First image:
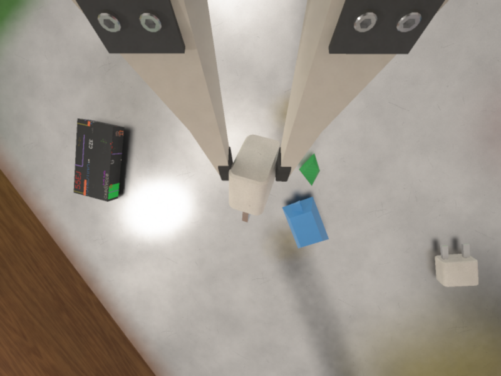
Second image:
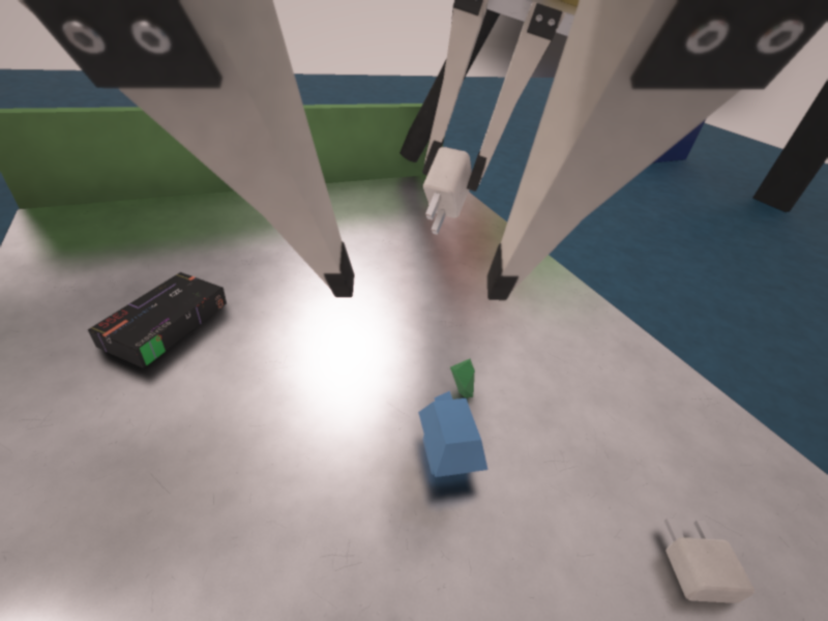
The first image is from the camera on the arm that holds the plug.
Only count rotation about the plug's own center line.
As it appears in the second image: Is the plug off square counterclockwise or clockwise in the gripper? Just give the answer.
Counterclockwise

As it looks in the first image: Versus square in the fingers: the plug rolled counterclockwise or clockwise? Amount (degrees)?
17° clockwise

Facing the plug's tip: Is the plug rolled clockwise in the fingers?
No
